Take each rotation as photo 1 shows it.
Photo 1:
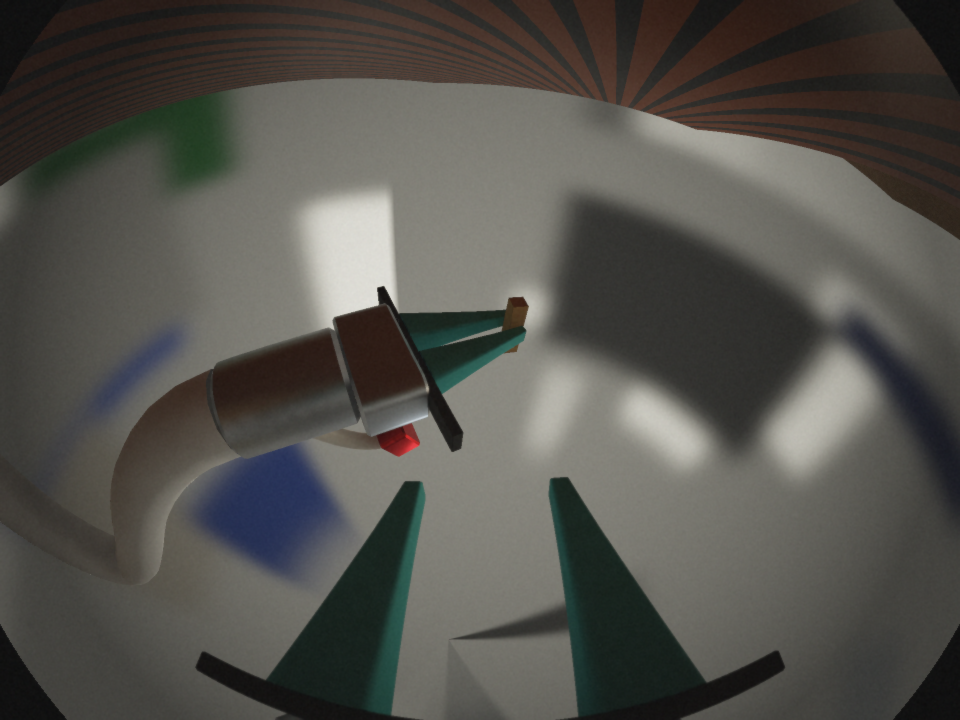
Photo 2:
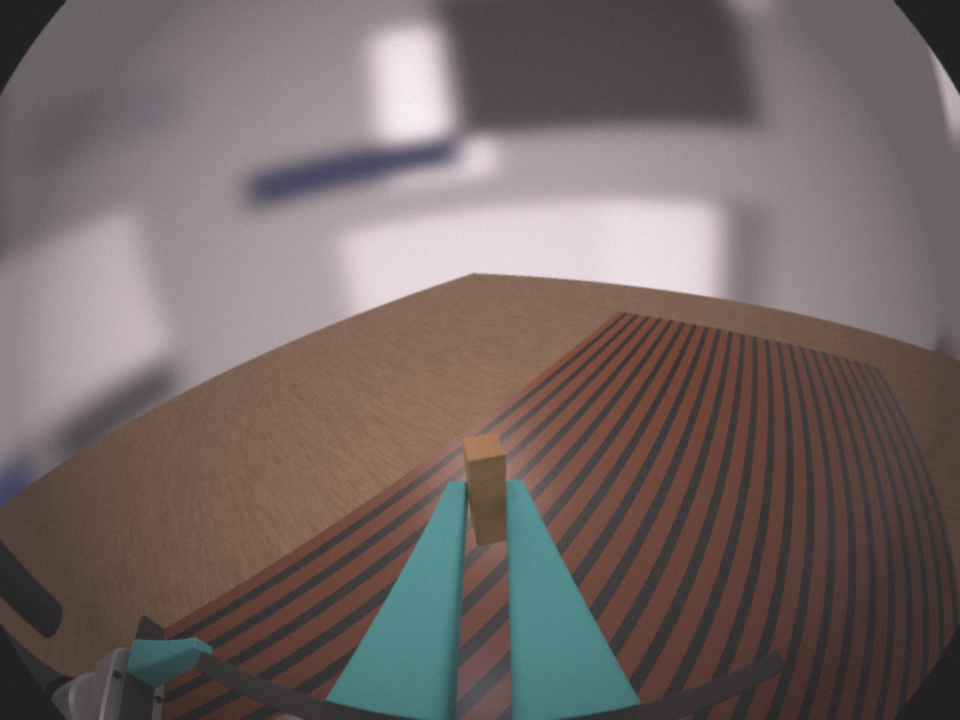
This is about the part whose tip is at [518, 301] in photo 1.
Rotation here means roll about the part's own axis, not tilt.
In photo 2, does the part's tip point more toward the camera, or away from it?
away

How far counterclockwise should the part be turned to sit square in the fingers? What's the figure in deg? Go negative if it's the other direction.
12.9

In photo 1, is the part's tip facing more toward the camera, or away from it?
toward
